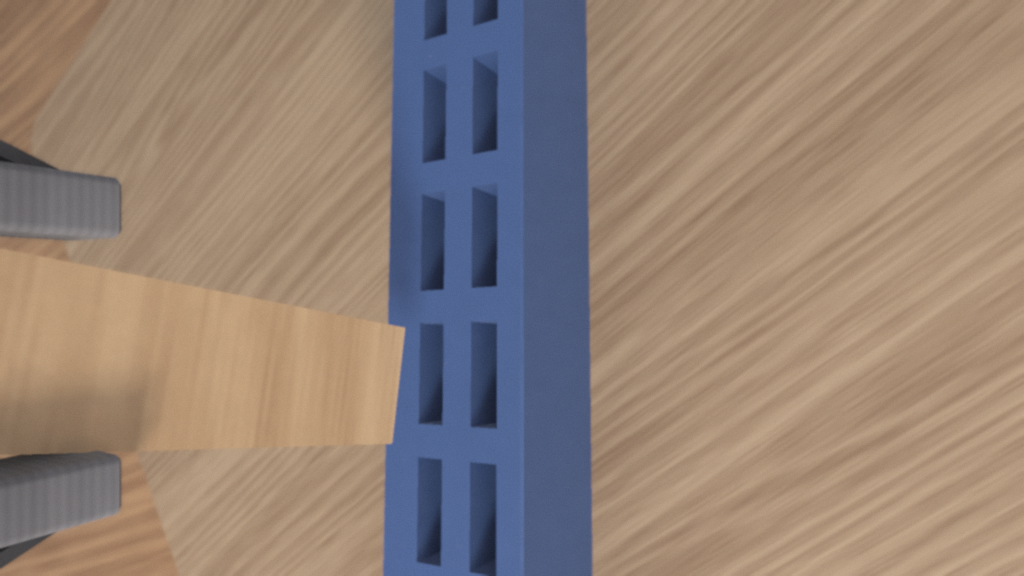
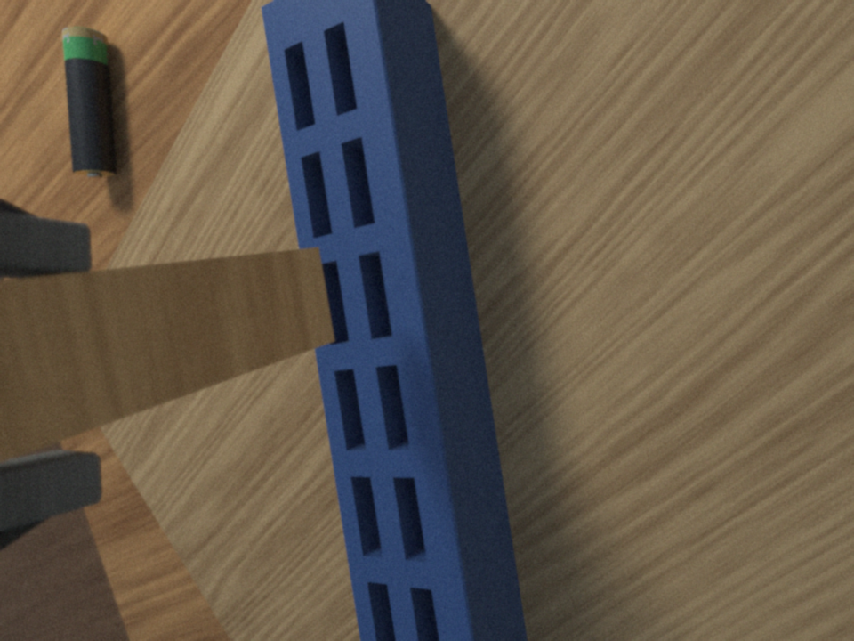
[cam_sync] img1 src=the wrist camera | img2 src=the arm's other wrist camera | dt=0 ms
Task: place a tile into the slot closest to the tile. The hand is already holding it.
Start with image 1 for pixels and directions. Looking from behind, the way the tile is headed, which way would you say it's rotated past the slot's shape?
Clockwise.
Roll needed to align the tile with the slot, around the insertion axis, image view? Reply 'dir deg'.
ccw 3
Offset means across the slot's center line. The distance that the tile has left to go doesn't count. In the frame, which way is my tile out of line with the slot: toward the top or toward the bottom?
bottom
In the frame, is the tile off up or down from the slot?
down
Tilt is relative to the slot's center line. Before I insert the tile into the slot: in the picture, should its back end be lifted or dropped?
Dropped
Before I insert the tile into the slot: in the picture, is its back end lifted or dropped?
Lifted
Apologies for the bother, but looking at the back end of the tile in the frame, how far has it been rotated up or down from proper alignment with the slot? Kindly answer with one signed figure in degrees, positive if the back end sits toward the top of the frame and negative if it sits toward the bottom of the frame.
+5°
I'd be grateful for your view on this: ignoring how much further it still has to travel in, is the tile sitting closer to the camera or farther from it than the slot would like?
closer
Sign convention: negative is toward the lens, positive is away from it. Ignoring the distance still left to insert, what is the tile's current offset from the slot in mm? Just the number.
-3.2
